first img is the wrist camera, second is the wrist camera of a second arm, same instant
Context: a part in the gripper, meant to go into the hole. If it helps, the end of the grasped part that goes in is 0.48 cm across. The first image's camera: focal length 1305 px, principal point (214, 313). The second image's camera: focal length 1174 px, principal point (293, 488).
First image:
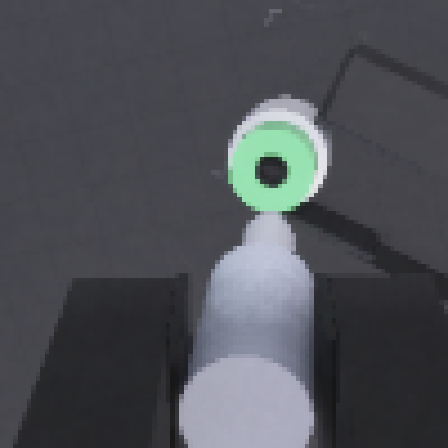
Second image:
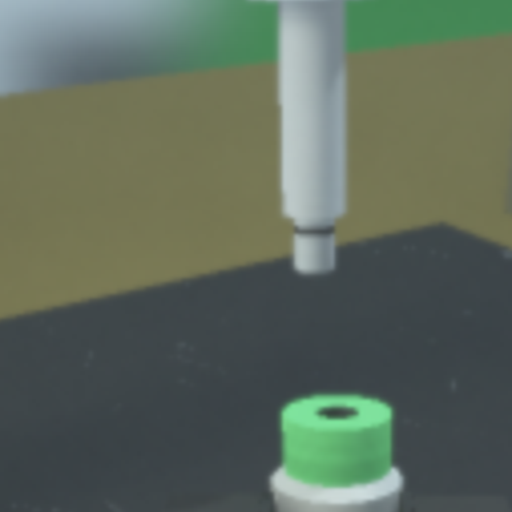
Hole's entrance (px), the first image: (271, 171)
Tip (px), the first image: (270, 224)
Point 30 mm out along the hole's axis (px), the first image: (249, 216)
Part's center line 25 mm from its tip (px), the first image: (263, 280)
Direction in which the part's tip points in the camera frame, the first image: [0.08, -0.36, 0.93]
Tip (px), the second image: (315, 267)
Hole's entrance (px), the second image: (337, 412)
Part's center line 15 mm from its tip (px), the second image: (313, 139)
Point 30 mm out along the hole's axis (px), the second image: (338, 173)
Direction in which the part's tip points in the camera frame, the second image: [0.02, 0.90, 0.44]
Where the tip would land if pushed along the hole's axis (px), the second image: (315, 420)
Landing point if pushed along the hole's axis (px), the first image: (282, 194)
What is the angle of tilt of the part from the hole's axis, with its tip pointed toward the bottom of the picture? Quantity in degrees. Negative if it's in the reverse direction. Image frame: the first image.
-2
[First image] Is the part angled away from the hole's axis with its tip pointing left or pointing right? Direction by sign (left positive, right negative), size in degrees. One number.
+4
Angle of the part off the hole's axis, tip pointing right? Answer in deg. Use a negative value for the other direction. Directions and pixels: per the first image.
-4
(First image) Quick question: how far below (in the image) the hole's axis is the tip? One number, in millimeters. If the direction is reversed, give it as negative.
+3.9
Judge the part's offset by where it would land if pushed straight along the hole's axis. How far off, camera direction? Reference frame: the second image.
3.3 mm too close to the camera.
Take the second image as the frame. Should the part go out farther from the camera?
Yes
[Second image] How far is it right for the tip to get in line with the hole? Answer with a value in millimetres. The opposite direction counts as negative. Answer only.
+2.8
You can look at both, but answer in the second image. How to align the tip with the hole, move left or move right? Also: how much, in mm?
Right, 2.8 mm
